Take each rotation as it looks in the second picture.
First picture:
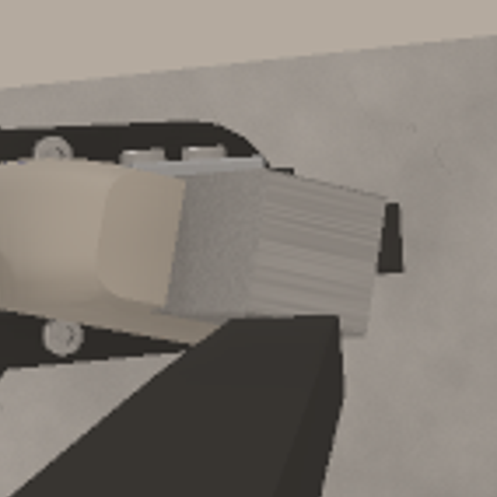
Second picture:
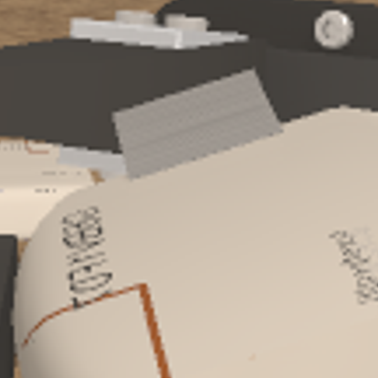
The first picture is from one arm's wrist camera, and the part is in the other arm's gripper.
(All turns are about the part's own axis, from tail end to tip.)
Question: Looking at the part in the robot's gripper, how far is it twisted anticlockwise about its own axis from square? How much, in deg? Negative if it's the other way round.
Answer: 14

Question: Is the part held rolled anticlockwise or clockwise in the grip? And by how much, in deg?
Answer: 14° anticlockwise
